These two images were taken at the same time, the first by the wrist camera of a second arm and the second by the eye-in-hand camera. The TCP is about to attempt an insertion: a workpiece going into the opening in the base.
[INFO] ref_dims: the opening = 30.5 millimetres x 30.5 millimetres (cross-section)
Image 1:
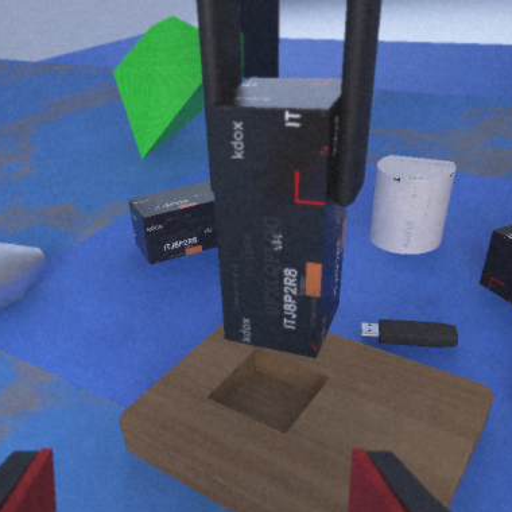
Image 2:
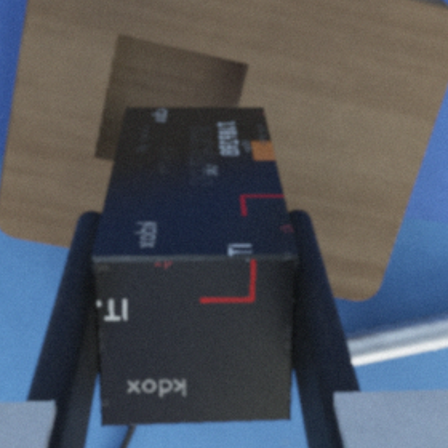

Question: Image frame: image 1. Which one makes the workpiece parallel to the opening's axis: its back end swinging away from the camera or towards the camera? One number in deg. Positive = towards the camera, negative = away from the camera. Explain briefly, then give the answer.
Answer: If it were straight, the workpiece would be seen about 54° from end-on
It's seen about 54° from end-on
Its back end leans 54 - 54 = 0°
Final answer: 0
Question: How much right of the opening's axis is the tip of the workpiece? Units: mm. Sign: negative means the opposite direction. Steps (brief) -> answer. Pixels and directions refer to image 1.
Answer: Tip at [283, 323], opening at [268, 387]
Gap along the axis ≈ 30.4 mm
Pushed straight in, it lands at [282, 396]
Its miss has a component of 14.0 px right
Scale that way ≈ 2.99 px/mm
Offset = 14.0 / 2.99 = 4.7 mm
Final answer: 4.7
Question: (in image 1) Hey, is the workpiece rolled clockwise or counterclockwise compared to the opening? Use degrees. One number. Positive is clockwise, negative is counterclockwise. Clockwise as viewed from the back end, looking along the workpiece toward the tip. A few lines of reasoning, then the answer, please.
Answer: Across its tip, its midline runs from [242, 315] to [326, 331]
Matched to the opening, that would run from [247, 310] to [323, 336]
So it's rolled about 13° counterclockwise
Final answer: -13
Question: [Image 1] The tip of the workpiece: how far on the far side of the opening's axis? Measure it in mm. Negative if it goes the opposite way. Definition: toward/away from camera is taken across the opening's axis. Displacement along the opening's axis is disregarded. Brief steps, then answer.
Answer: Image 1: tip at [283, 323], opening at [268, 387]
Image 2: tip at [195, 169], opening at [170, 111]
Let g be the gap along the axis, d the offset away from image 1's camera, and s the offset to the right in image 1
s ≈ 4.7 mm
In image 1 it looks 19.2 mm out along the axis: 0.73 g + 0.68 d - 0.01 s = 19.2
In image 2 it looks 11.4 mm out along the axis: 0.31 g - 0.87 d - 0.38 s = 11.4
Solving: g = 30.4 mm, d = -4.3 mm
Final answer: -4.3
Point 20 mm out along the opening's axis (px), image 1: [268, 341]
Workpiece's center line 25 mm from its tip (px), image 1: [284, 249]
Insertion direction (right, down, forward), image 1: [0.08, 0.80, 0.59]
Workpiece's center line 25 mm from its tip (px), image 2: [195, 221]
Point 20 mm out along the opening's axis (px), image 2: [168, 140]
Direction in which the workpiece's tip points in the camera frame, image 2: [-0.10, -0.40, 0.91]
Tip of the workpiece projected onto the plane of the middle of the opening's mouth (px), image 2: [195, 122]
